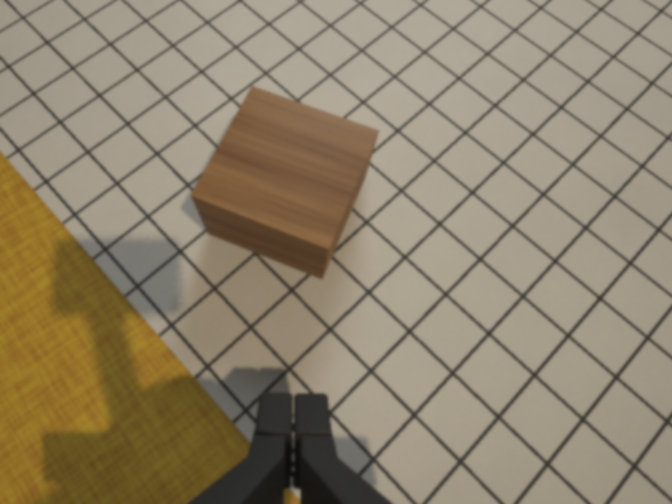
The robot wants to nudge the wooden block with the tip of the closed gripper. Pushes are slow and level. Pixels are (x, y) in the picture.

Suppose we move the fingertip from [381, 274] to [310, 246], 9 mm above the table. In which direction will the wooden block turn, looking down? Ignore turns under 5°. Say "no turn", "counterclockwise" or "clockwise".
clockwise
